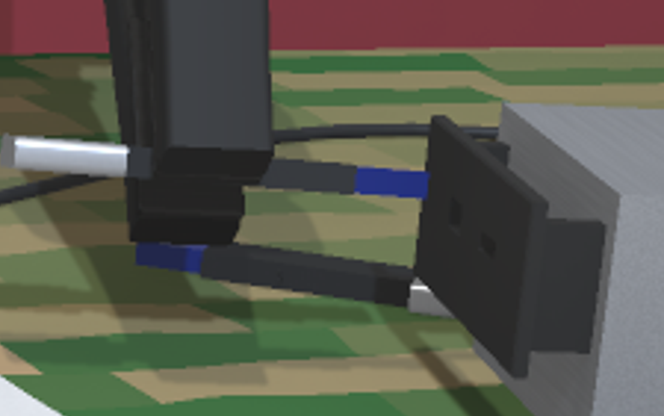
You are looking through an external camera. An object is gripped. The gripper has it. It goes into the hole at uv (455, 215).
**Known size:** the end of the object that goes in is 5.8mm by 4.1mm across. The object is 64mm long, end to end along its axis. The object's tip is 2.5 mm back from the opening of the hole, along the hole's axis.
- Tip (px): (423, 185)
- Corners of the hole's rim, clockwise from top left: (451, 195), (462, 205), (459, 236), (447, 225)
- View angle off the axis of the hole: 74 degrees
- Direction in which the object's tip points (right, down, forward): [0.99, 0.07, 0.13]
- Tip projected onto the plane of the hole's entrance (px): (439, 185)
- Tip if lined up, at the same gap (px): (438, 215)
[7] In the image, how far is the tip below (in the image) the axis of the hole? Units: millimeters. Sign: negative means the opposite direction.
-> -4.5
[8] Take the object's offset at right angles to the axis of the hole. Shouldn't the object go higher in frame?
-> No
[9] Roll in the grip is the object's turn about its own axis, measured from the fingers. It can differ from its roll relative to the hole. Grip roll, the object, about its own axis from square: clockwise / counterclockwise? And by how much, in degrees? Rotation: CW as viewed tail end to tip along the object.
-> Unclear from this view: somewhere between 42 degrees clockwise and 6 degrees clockwise. A closer look or another angle would help.
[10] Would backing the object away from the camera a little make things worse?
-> Yes
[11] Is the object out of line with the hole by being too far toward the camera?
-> No
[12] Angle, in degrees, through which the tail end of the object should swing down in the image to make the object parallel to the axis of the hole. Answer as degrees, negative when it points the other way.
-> 2
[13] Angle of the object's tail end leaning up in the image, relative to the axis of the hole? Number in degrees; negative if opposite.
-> 2
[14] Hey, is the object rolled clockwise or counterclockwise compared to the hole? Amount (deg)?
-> Unclear from this view: probably between 0 degrees and 36 degrees counterclockwise. I'd look again from closer, or from another side.
